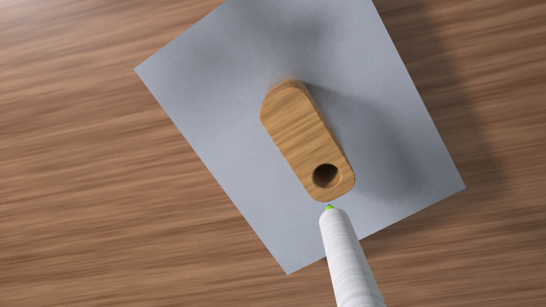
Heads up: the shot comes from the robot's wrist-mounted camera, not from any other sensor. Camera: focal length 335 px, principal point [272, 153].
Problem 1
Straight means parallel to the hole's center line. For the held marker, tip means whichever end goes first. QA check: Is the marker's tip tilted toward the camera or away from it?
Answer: The tip is tilted 4.0° away from the camera.
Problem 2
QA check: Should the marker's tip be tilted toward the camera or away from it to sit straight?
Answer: The tip should be tilted 4.0° toward the camera.
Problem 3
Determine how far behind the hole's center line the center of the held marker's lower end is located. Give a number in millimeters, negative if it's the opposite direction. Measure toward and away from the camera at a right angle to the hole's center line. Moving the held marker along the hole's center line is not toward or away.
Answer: +10.8
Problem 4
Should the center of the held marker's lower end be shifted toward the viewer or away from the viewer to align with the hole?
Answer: toward
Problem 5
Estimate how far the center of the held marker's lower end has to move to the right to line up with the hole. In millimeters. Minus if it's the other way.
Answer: +2.5
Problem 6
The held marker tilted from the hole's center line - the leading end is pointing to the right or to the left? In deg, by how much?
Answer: 2.2° left
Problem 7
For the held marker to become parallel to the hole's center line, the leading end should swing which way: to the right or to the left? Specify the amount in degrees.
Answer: 2.2° right
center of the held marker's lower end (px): [328, 205]
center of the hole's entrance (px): [326, 176]
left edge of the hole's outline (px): [313, 179]
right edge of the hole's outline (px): [340, 173]
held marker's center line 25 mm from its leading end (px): [335, 226]
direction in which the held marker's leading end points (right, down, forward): [0.03, -0.26, 0.96]
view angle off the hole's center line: 24.3°
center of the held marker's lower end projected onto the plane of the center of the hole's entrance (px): [326, 194]
